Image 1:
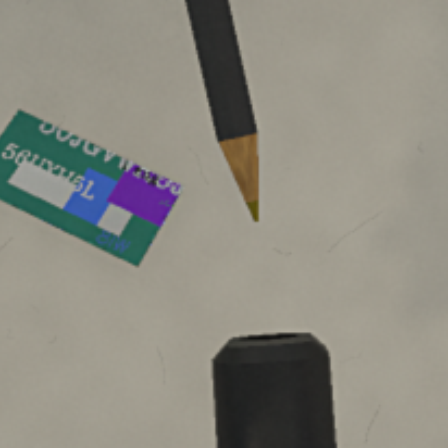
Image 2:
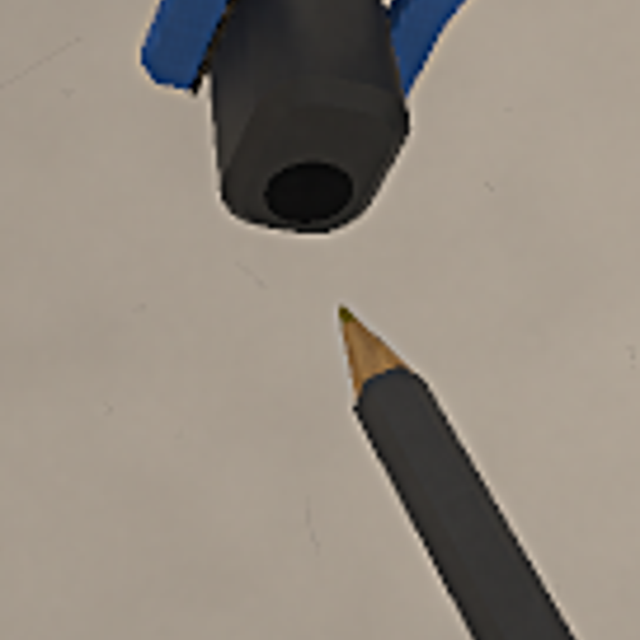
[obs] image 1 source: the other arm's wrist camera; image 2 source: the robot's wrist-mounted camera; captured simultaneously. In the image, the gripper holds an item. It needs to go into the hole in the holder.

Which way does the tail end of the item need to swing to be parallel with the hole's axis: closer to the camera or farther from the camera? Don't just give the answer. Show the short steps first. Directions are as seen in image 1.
If it were straight, the item would be seen about 94° from end-on
It's seen about 82° from end-on
Its tail end leans 94 - 82 = 12° closer to the camera, so its leading end points farther from the camera
So: farther
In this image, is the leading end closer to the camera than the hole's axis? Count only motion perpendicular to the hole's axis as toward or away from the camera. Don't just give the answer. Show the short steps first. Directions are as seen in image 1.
Image 1: leading end at [256, 221], hole at [268, 337]
Image 2: leading end at [341, 307], hole at [309, 193]
Let g be the gap along the axis, d the offset away from image 1's camera, and s the offset to the right in image 1
s ≈ -0.6 mm
In image 1 it looks 18.0 mm out along the axis: 1.0 g + 0.08 d = 18.0
In image 2 it looks 12.0 mm out along the axis: 0.72 g + 0.63 d - 0.29 s = 12.0
Solving: g = 18.2 mm, d = -2.0 mm
So: yes
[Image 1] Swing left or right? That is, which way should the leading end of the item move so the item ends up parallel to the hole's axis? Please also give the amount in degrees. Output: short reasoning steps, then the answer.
Leading end at [256, 221]
30 mm back along its center line: [214, 32]
If it were straight, that would be at [244, 37]
The difference has a component of 28.8 px left
At about 6.35 px/mm, that's 28.8 / 6.35 = 4.5 mm
Its tail end leans asin(4.5 / 30) = 9° that way, so its leading end points right
So: 9° left
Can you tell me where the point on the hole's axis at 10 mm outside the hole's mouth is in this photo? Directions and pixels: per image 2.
[319, 260]
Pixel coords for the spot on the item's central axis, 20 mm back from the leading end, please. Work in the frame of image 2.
[413, 438]
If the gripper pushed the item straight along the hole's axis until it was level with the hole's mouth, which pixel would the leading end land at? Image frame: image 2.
[320, 181]
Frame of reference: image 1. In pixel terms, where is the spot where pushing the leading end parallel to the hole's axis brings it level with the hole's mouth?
[264, 338]
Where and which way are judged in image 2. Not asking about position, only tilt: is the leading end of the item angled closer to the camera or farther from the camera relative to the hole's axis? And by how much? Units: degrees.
8° farther
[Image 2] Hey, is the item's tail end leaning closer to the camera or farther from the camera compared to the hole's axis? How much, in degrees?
8° closer
